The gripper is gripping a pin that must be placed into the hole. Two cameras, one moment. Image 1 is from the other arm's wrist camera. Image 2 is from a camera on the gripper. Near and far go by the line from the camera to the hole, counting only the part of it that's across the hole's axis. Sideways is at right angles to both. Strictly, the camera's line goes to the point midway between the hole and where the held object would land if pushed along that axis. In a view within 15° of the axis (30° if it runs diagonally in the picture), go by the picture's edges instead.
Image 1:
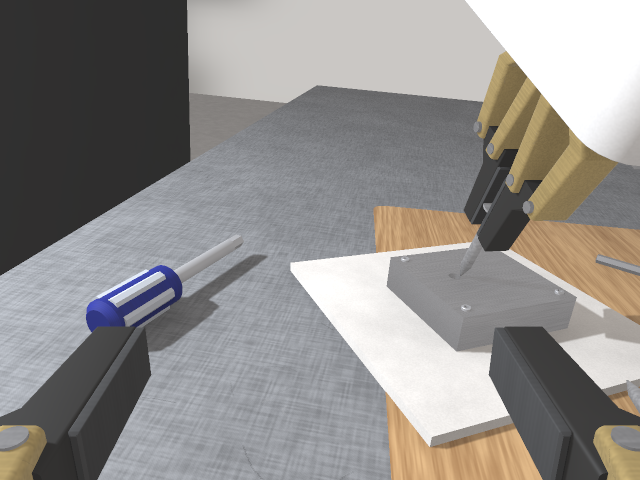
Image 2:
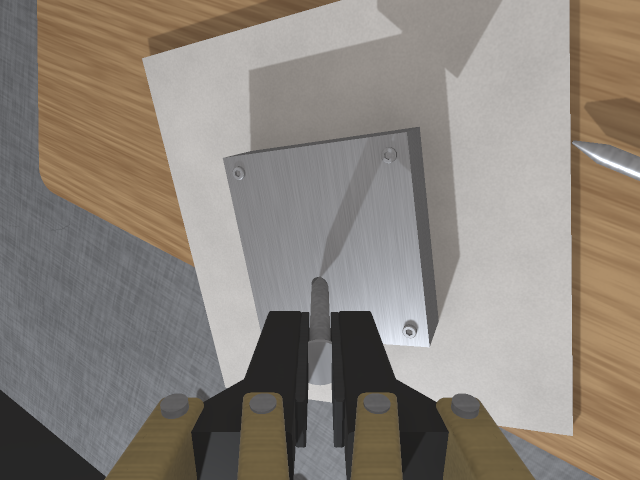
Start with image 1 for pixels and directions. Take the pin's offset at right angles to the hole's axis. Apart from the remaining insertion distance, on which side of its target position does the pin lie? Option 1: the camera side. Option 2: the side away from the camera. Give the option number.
2
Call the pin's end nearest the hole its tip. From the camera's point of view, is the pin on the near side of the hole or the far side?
The far side.
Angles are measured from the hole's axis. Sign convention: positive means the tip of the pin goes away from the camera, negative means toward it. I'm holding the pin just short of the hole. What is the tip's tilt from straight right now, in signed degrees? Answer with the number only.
21
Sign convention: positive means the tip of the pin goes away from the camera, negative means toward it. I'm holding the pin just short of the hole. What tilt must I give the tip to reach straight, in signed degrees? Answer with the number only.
-21
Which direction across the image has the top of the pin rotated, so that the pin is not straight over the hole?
Right
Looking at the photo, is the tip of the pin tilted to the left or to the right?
To the left.
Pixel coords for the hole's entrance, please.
[454, 276]
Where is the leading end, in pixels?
[460, 275]
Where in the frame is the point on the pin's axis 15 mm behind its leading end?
[471, 255]
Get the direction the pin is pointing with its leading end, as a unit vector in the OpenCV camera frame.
[-0.15, 0.68, 0.72]
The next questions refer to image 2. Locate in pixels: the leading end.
[319, 277]
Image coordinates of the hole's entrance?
[319, 285]
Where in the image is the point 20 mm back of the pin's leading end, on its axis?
[319, 307]
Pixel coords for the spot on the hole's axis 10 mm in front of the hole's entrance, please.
[306, 298]
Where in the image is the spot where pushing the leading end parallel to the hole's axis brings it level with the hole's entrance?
[320, 277]
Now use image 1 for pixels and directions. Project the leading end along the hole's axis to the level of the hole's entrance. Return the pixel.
[460, 276]
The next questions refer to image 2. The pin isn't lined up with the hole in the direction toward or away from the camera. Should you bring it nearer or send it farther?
Farther
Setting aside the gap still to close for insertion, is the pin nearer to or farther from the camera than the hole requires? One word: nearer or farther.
nearer
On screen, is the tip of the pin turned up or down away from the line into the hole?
up
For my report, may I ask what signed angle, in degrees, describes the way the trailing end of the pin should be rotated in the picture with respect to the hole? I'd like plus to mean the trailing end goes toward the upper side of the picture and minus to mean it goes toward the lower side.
+18°
